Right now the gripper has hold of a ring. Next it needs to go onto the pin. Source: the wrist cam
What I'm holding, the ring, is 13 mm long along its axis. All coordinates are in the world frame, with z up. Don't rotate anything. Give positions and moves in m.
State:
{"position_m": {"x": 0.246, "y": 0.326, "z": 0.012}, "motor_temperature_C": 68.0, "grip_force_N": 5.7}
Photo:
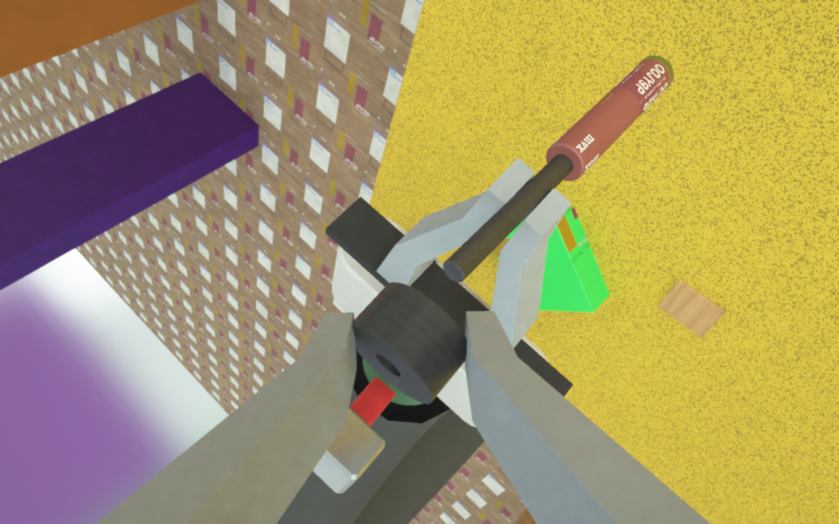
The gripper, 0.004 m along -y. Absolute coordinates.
{"x": 0.246, "y": 0.322, "z": 0.012}
